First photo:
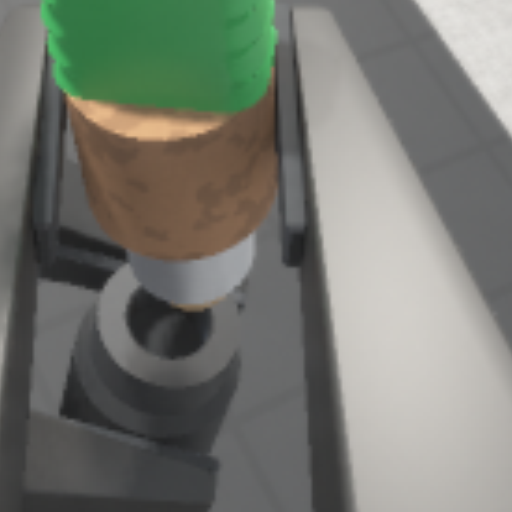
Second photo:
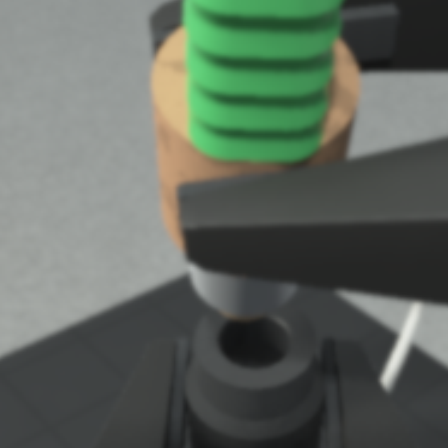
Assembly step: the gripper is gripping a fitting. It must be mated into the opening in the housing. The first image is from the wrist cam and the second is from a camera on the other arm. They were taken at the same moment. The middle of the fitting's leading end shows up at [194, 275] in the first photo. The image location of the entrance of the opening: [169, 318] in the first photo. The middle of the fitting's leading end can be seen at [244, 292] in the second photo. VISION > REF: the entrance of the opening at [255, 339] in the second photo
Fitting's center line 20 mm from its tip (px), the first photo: [179, 159]
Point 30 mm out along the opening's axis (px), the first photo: [222, 149]
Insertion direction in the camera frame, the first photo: [-0.15, 0.70, 0.70]
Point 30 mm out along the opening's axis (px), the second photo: [255, 137]
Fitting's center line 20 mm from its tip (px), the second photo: [250, 188]
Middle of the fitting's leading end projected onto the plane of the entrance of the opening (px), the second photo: [244, 331]
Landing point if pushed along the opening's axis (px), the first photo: [183, 310]

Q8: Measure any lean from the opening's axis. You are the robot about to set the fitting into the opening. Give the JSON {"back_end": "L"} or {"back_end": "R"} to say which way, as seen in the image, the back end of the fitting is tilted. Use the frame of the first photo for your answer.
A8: {"back_end": "L"}

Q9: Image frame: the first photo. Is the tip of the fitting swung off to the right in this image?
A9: Yes.

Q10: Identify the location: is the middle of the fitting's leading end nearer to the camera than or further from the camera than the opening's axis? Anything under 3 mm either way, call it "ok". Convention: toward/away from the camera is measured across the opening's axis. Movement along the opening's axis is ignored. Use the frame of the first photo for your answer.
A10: ok

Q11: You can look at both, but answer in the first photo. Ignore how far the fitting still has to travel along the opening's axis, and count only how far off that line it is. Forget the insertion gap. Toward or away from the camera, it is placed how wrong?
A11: Too far away from the camera

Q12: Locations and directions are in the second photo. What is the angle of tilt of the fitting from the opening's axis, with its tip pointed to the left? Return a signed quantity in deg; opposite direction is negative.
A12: 2

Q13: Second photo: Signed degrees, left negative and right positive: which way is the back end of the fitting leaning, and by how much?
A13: +2°
